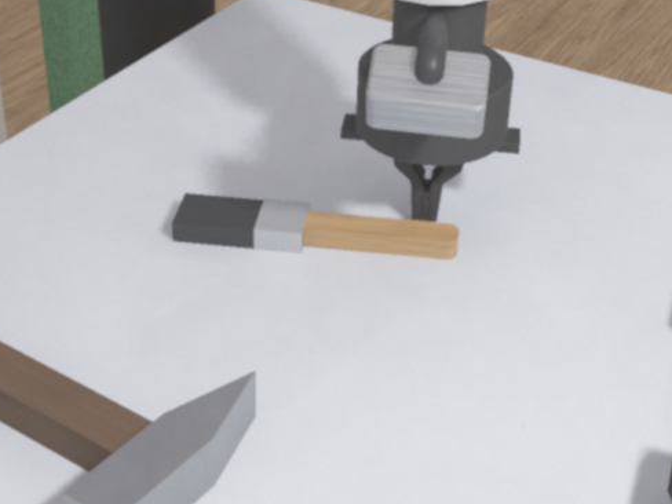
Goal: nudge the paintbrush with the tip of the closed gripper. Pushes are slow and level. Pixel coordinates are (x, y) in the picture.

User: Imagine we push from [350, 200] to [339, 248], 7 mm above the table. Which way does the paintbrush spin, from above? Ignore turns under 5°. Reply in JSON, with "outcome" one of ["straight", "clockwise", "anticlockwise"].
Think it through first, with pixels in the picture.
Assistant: In the picture, it goes mostly down.
The center of mass is at [302, 227].
The push's line passes right of the center of mass.
Pushing down, right of the center of mass, turns it clockwise.
Answer: {"outcome": "clockwise"}
